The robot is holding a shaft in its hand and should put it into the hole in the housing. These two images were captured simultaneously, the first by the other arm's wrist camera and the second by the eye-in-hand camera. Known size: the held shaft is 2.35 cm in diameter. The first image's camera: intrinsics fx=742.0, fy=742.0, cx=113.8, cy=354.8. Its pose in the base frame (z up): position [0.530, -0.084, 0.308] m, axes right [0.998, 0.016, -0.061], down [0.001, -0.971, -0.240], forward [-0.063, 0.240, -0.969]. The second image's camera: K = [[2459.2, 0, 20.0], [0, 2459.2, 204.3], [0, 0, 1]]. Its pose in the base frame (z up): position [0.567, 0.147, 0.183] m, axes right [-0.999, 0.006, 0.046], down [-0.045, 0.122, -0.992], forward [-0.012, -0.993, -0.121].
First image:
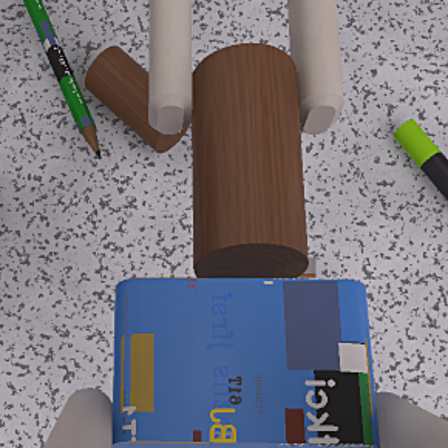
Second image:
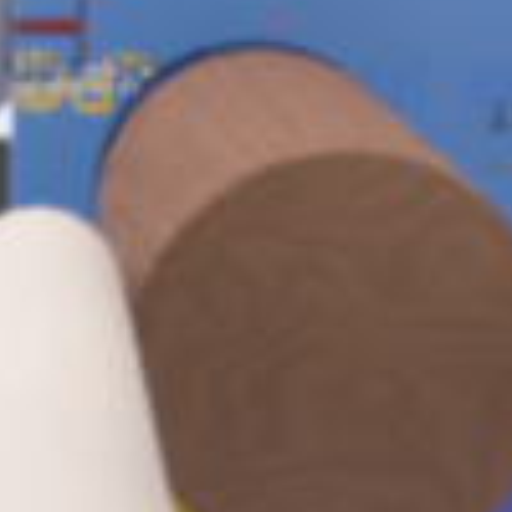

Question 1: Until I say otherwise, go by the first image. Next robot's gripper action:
It's lined up and straight, so guide it straight in.
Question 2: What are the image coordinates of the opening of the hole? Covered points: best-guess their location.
[249, 318]
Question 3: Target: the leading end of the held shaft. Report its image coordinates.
[250, 267]
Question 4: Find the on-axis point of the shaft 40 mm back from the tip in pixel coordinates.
[244, 102]
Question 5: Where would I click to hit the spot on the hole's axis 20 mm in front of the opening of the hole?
[246, 229]
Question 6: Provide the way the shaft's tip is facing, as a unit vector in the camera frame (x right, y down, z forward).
[-0.02, 0.96, -0.29]
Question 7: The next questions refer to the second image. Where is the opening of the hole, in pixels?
[249, 194]
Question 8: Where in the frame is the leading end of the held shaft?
[258, 212]
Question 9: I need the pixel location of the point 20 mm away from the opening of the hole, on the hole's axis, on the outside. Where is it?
[277, 244]
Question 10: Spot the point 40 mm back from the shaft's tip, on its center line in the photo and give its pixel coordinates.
[329, 340]
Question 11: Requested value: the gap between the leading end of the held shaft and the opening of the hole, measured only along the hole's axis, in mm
11 mm
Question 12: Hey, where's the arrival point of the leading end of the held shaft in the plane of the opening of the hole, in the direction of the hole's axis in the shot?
[244, 187]
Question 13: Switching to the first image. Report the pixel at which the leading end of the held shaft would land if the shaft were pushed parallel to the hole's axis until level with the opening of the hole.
[252, 317]
